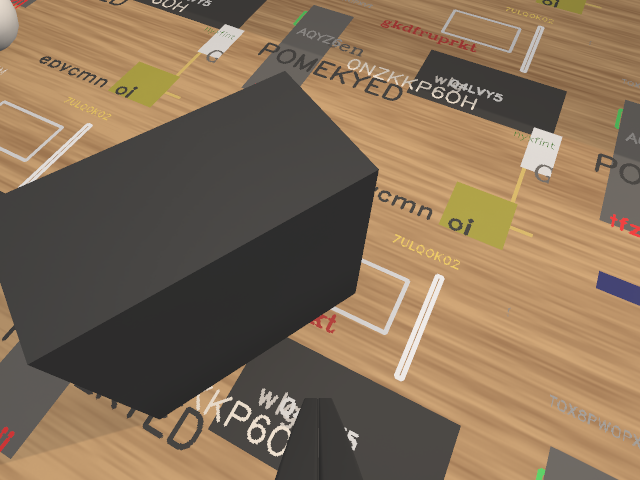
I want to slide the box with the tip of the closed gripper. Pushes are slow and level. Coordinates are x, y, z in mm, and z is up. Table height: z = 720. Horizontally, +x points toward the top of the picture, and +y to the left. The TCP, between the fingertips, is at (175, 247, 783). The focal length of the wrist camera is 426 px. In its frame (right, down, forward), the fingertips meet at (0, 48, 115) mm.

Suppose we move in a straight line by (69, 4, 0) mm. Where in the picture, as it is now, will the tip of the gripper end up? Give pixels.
(308, 205)

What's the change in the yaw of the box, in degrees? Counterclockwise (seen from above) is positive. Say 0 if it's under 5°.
21
